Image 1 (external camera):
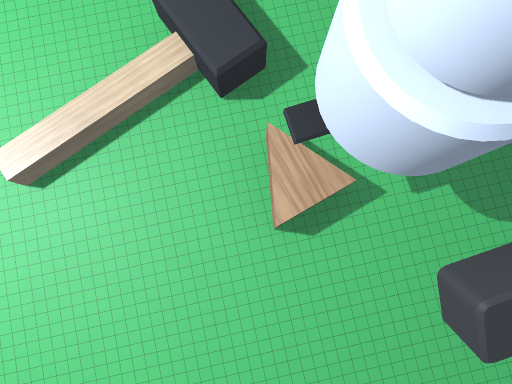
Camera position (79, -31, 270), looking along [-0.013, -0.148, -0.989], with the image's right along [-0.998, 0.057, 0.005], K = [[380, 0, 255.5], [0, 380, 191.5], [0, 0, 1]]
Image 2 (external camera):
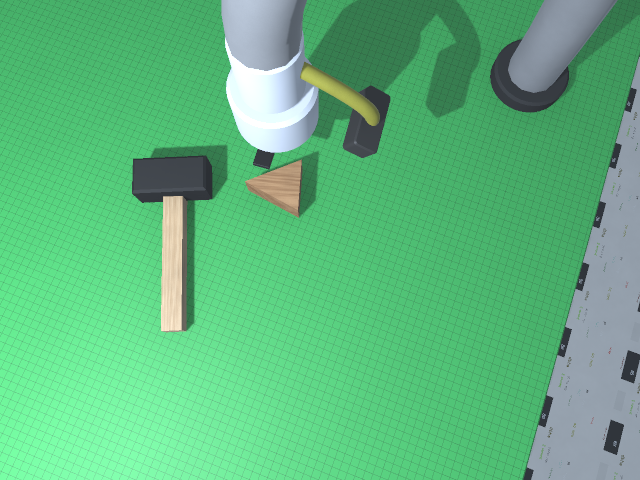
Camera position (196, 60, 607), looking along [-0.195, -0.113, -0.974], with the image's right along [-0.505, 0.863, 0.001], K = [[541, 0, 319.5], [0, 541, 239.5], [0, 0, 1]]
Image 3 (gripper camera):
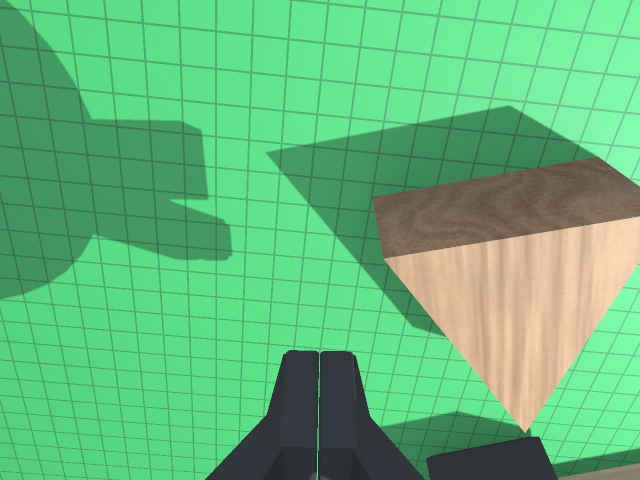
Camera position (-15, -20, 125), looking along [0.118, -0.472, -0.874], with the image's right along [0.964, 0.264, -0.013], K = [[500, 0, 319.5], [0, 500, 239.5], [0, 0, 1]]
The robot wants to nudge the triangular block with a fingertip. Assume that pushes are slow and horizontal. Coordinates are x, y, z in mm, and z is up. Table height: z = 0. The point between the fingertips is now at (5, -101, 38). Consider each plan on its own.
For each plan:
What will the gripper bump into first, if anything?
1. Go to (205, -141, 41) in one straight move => Nothing
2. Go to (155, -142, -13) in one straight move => The triangular block
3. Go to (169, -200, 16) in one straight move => The mallet
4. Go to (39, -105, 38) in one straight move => Nothing
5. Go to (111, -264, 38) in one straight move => Nothing
